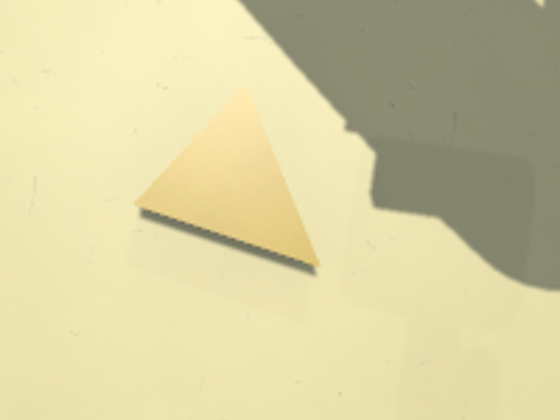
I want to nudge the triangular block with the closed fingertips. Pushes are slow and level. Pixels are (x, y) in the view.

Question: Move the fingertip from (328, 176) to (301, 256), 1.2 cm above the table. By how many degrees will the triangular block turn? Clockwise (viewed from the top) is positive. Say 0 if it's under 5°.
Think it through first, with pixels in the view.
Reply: In the view, it goes mostly down.
The center of mass is at (233, 185).
The push's line passes right of the center of mass.
Pushing down, right of the center of mass, turns it clockwise.
Answer: 28
